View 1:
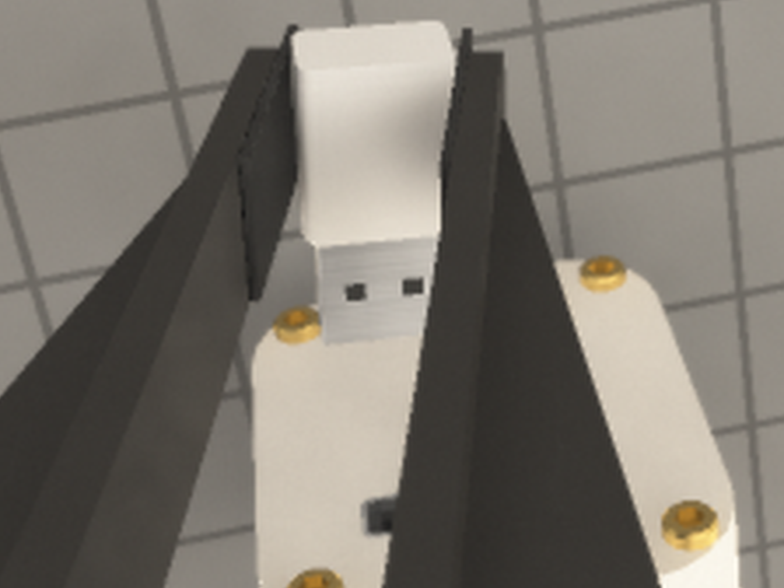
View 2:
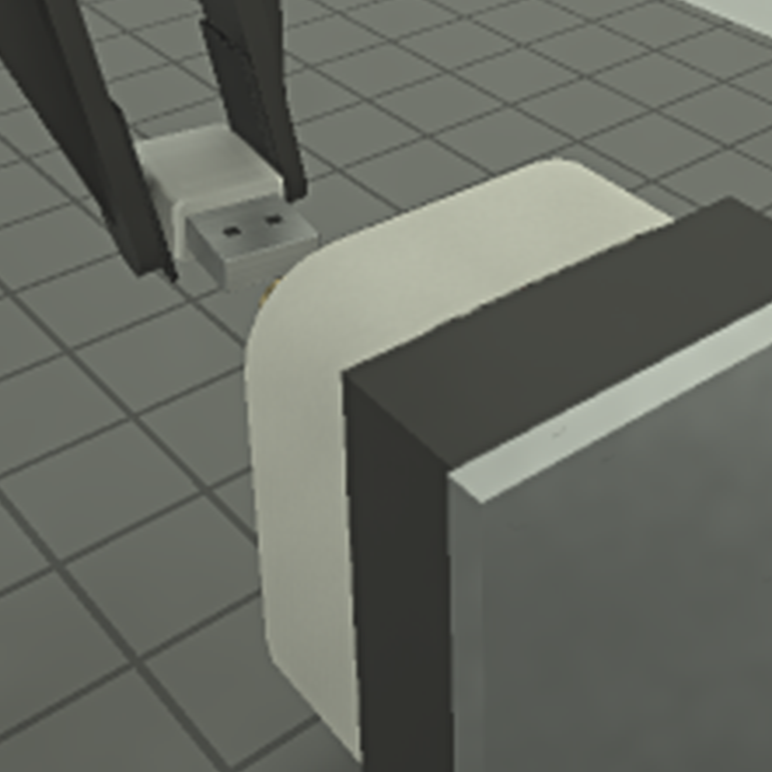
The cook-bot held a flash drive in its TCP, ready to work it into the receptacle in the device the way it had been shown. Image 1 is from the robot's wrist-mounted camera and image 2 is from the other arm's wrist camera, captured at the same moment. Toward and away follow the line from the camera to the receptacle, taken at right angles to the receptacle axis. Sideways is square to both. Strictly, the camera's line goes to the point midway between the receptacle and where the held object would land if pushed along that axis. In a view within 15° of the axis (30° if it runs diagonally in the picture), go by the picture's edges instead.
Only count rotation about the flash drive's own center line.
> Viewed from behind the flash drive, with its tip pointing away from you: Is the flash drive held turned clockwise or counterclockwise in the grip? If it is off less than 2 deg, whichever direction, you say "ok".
counterclockwise
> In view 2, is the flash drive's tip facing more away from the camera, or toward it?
toward
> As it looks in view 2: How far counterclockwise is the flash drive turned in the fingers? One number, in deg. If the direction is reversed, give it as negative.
-13
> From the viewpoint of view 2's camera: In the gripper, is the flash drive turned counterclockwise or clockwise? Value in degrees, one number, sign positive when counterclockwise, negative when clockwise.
-13
